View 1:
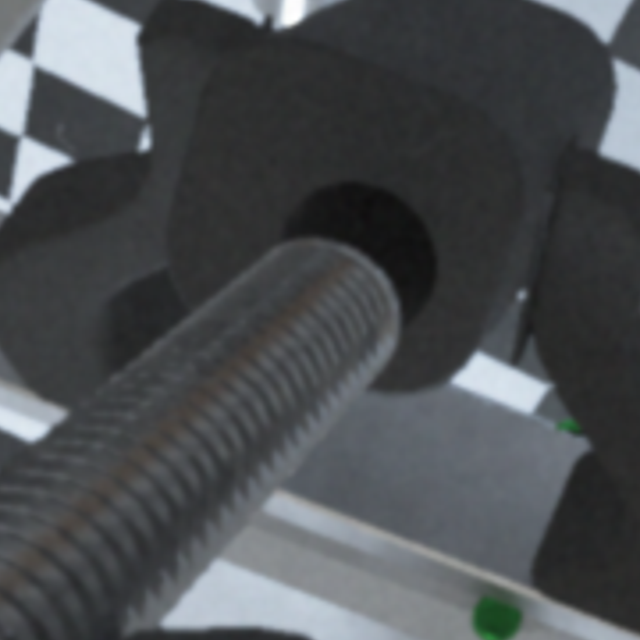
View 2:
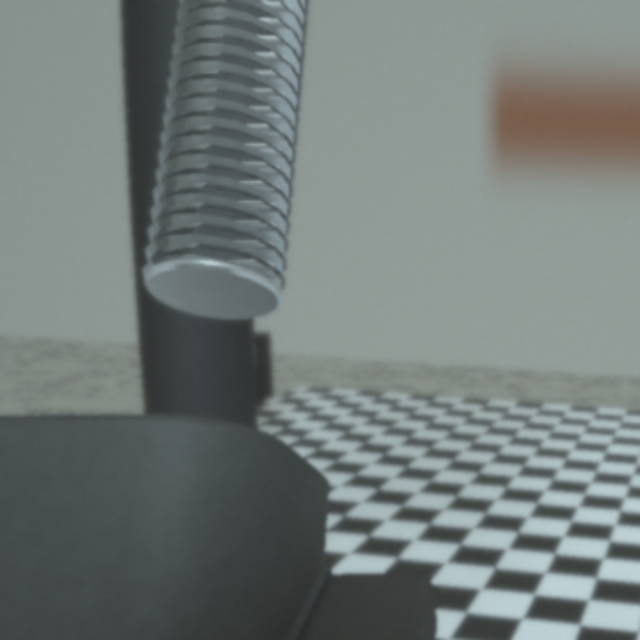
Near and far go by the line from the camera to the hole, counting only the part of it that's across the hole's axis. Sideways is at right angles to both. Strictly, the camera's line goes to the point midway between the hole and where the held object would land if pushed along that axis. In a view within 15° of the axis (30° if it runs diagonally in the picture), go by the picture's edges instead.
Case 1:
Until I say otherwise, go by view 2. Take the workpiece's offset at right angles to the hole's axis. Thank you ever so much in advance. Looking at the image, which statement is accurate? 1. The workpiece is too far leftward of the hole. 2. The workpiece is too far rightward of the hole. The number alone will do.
2

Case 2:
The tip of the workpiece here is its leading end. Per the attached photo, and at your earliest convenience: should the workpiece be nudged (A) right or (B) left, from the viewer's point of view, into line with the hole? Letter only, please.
B
